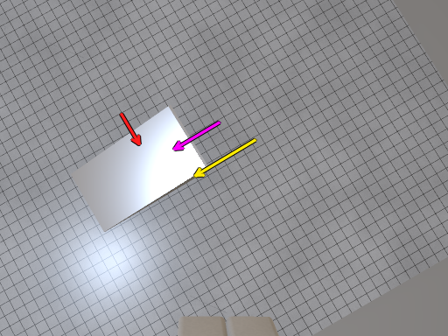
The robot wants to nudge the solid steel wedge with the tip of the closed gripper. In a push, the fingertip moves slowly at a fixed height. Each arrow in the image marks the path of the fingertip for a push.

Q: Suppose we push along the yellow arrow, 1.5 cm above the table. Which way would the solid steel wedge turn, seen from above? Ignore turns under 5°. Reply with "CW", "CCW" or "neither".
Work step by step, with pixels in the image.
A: The push goes from (255, 140) to (195, 175).
In the image, it goes mostly left.
The center of mass is at (151, 163).
The push's line passes below the center of mass.
Pushing left, below the center of mass, turns it clockwise.
Answer: CW
